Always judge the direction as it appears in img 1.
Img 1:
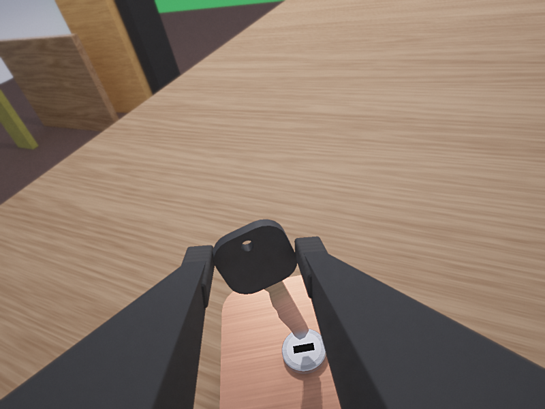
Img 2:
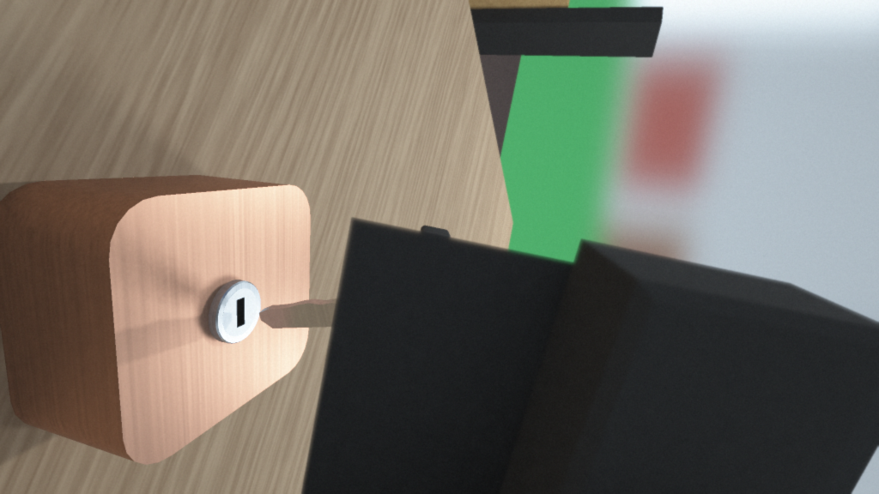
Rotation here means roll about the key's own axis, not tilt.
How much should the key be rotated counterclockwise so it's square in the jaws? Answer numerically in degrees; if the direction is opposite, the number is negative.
-7.9
